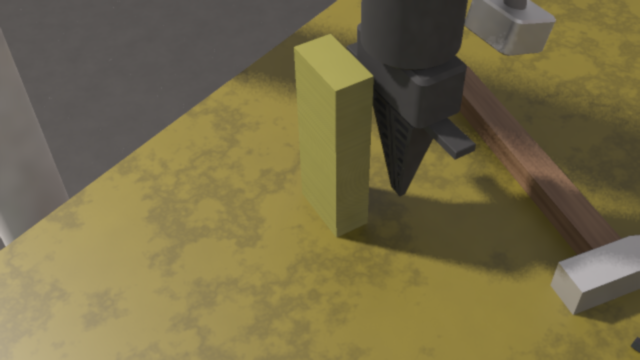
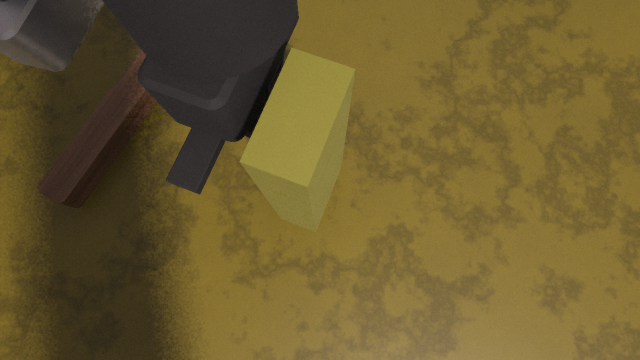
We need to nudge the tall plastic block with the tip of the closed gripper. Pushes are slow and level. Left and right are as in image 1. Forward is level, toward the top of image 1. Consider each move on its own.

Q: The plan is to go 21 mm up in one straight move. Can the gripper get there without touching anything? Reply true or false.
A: true

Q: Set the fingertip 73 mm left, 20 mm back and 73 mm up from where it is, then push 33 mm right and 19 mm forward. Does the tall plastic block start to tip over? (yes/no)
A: yes

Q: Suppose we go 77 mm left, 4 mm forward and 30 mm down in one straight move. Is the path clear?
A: No.

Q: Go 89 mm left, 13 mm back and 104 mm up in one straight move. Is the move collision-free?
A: No.
